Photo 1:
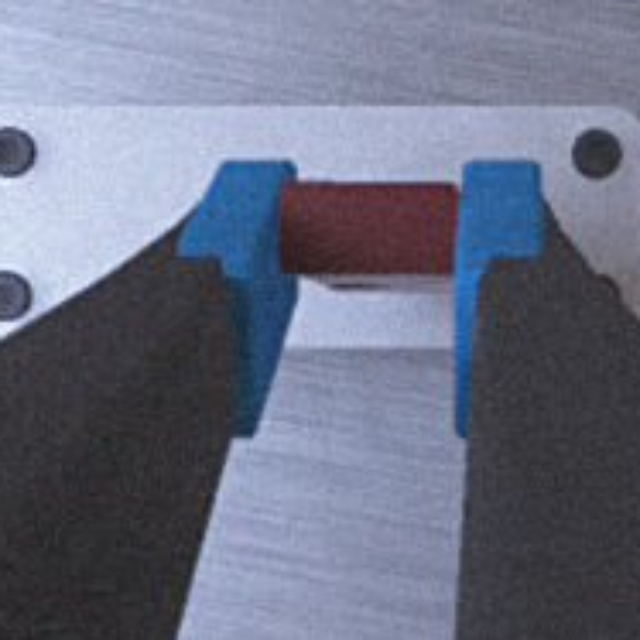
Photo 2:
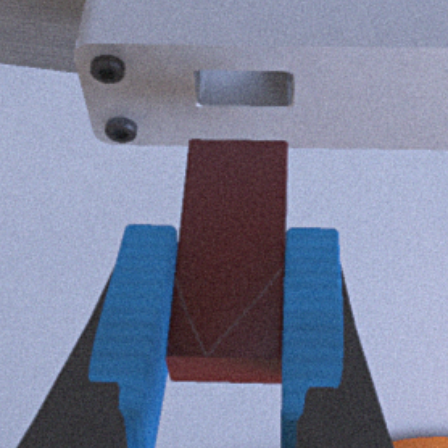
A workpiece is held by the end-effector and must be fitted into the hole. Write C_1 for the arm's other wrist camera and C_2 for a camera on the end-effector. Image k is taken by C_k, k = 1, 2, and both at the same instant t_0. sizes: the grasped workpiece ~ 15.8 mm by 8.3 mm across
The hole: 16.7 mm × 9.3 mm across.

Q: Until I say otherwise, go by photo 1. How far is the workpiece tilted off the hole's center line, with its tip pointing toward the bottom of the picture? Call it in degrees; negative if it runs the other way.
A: 0
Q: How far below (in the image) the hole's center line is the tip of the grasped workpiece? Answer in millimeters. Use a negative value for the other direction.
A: 0.3
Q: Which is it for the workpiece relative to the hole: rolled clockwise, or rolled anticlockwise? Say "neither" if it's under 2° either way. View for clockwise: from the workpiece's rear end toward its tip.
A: neither
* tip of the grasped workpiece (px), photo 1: (392, 245)
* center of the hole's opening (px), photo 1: (399, 248)
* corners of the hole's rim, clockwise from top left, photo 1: (325, 207), (473, 207), (472, 289), (324, 289)
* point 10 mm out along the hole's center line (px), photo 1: (394, 244)
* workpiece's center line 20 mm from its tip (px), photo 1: (380, 236)
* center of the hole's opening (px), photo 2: (243, 90)
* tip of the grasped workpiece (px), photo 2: (239, 155)
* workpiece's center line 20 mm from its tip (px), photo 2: (232, 265)
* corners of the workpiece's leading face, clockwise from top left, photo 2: (188, 138), (288, 140), (288, 171), (192, 169)
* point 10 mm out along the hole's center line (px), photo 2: (240, 136)
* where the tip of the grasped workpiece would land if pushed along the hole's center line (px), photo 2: (243, 88)
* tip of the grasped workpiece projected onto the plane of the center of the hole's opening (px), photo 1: (399, 250)
